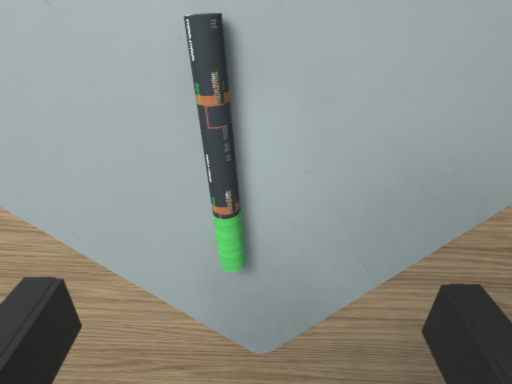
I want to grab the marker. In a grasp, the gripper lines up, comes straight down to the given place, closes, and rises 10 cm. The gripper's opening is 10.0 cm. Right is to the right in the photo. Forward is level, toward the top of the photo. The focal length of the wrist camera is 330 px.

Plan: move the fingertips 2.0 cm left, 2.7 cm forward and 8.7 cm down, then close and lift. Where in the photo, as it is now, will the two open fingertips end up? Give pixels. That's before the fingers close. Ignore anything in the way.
(102, 111) and (318, 115)

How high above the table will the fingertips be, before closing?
1.5 cm

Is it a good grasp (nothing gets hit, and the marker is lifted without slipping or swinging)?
No.
